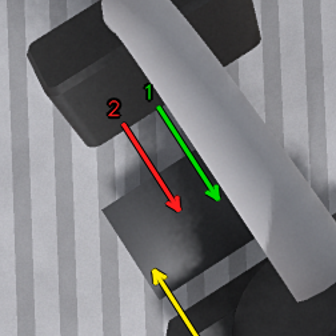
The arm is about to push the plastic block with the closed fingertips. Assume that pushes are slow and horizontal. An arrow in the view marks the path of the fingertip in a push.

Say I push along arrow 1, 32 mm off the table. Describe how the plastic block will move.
It slides, and turns clockwise by about 35° (seen from above).
